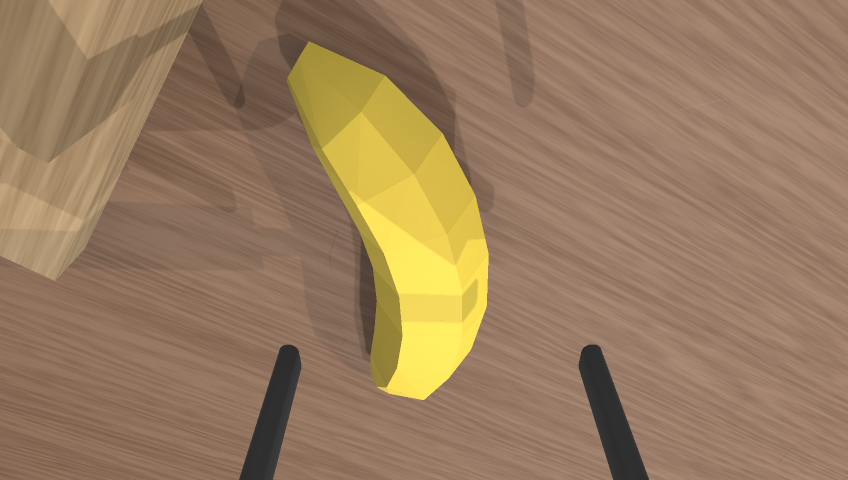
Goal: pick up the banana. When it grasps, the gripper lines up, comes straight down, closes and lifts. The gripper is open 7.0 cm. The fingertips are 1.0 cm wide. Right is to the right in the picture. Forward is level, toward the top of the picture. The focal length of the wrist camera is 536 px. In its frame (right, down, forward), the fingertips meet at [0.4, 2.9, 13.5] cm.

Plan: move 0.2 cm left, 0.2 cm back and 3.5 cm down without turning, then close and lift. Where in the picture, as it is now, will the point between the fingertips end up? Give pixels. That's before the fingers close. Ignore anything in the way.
[430, 277]

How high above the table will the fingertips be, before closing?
1.1 cm

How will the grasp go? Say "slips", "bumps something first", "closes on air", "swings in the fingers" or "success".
success

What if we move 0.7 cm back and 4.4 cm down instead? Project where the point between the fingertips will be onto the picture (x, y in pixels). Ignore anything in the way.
[436, 271]

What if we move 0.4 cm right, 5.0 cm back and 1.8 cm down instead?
[447, 421]

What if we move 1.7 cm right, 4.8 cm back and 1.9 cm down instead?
[486, 415]

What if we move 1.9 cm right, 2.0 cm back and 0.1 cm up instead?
[508, 411]

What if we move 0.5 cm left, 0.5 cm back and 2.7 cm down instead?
[419, 301]

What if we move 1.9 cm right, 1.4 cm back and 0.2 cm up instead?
[510, 398]

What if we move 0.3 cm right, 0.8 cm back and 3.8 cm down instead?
[445, 284]

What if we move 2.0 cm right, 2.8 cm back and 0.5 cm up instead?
[510, 439]
